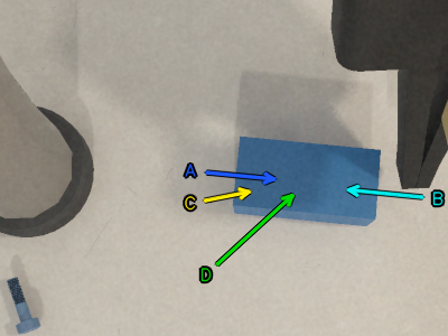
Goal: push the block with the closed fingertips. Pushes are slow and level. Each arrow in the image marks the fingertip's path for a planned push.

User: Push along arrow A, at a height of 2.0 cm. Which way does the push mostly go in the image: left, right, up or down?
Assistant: right

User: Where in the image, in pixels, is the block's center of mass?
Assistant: [305, 182]

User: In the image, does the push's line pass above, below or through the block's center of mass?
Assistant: Through it

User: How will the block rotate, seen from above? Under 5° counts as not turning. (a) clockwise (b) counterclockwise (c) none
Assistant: c
